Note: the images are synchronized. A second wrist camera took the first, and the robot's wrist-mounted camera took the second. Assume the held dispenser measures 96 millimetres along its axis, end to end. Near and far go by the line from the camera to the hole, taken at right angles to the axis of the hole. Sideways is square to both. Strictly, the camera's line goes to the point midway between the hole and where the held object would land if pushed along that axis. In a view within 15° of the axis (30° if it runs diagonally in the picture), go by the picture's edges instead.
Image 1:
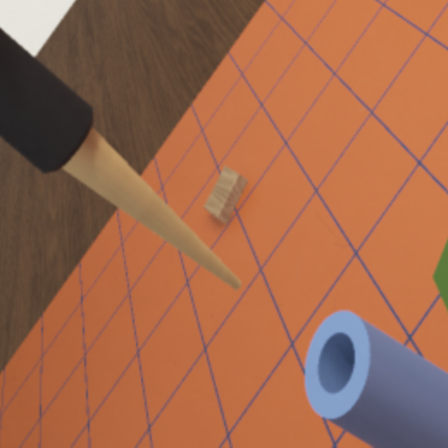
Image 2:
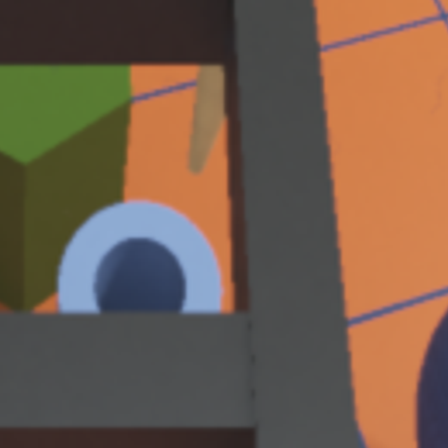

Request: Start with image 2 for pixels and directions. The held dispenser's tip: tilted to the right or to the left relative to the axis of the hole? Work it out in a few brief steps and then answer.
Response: Tip at (195, 166)
10 mm back along its center line: (215, 88)
If it were straight, that would be at (204, 99)
The difference has a component of 9.6 px to the right
At about 12.69 px/mm, that's 9.6 / 12.69 = 0.8 mm
Its tail end leans asin(0.8 / 10) = 5° that way, so its tip points to the left
So: Left
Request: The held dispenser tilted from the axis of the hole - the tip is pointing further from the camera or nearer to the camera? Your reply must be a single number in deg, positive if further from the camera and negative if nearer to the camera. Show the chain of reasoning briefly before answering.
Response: Tip at (195, 166)
10 mm back along its center line: (215, 88)
If it were straight, that would be at (204, 99)
The difference has a component of 13.3 px further from the camera
At about 12.23 px/mm, that's 13.3 / 12.23 = 1.1 mm
Its tail end leans asin(1.1 / 10) = 6° that way, so its tip points nearer to the camera
So: -6
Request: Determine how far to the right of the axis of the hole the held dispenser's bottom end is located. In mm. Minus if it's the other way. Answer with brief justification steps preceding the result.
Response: Tip at (195, 166), hole at (140, 286)
Gap along the axis ≈ 22.8 mm
Pushed straight in, it lands at (177, 299)
Its miss has a component of 38.7 px to the right
Scale that way ≈ 10.99 px/mm
Offset = 38.7 / 10.99 = 3.5 mm
So: +3.5
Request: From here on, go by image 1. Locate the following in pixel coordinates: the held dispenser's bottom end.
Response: (238, 285)
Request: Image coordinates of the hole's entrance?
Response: (336, 362)
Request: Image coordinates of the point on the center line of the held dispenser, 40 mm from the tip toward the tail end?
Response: (42, 117)
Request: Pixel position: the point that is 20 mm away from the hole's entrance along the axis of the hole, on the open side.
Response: (237, 301)
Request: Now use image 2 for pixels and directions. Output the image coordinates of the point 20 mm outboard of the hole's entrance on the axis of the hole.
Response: (152, 170)
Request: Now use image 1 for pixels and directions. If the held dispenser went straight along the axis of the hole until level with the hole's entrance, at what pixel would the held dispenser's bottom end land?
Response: (351, 356)
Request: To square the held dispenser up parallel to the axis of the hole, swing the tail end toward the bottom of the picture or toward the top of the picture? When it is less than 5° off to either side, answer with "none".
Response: Down
